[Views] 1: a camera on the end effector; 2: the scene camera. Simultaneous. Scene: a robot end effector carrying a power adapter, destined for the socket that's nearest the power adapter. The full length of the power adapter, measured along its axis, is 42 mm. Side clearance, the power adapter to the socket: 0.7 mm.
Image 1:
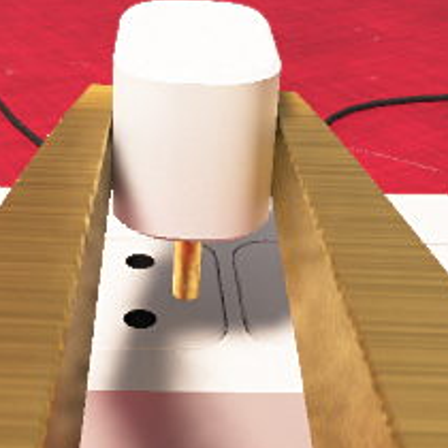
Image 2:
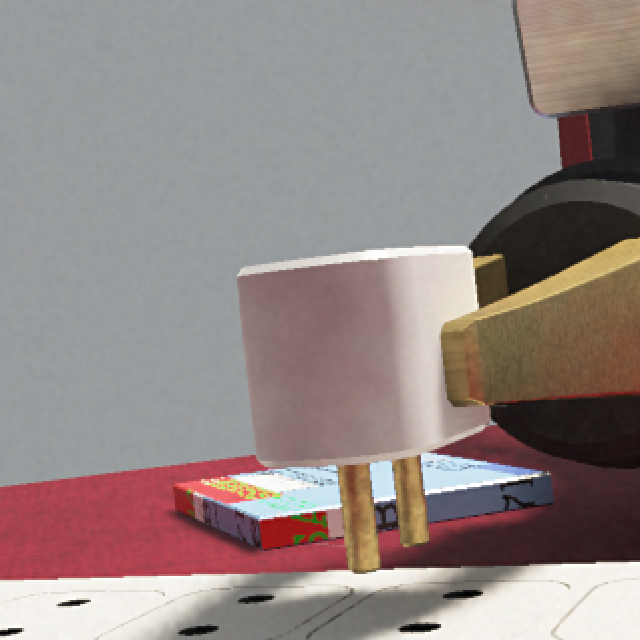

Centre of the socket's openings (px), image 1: (139, 288)
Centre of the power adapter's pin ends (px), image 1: (185, 265)
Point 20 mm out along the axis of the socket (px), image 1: (142, 187)
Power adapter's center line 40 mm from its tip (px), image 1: (195, 43)
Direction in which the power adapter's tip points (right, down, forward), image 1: [-0.03, 0.94, 0.35]
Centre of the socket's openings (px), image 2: (442, 610)
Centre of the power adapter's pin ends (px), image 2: (391, 557)
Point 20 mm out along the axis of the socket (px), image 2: (425, 462)
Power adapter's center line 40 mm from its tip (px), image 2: (358, 270)
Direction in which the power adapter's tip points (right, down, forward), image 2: [0.11, 0.99, 0.01]
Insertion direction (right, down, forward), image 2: [0.11, 0.99, 0.01]
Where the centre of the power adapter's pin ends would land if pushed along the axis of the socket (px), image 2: (396, 606)
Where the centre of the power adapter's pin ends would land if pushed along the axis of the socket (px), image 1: (183, 299)
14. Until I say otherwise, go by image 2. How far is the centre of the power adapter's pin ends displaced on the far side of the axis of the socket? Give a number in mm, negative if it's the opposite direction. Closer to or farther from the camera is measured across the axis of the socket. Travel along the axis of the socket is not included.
6
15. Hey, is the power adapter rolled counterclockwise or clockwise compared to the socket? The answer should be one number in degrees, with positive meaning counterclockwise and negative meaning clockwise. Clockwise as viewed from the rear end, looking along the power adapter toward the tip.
-2
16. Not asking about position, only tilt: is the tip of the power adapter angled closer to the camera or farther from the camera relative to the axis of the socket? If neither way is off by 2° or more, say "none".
none
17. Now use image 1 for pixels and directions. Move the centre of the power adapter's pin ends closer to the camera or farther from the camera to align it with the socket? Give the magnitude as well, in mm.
Farther, 3 mm
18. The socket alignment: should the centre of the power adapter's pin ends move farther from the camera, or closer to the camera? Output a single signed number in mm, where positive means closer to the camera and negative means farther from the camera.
-3
